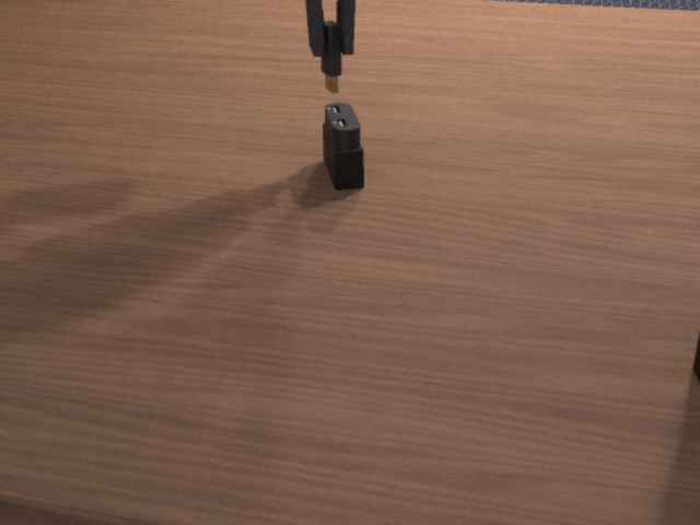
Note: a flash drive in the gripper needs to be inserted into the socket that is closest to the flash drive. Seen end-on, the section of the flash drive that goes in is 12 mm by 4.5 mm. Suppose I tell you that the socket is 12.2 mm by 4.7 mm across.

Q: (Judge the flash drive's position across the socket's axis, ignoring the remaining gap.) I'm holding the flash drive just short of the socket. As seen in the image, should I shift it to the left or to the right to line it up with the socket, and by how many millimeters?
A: To the right, 3 mm

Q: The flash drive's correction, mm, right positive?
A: 3 mm

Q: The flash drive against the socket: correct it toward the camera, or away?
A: toward the camera

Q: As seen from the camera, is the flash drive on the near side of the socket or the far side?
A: far

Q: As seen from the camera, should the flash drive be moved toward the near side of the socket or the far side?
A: near
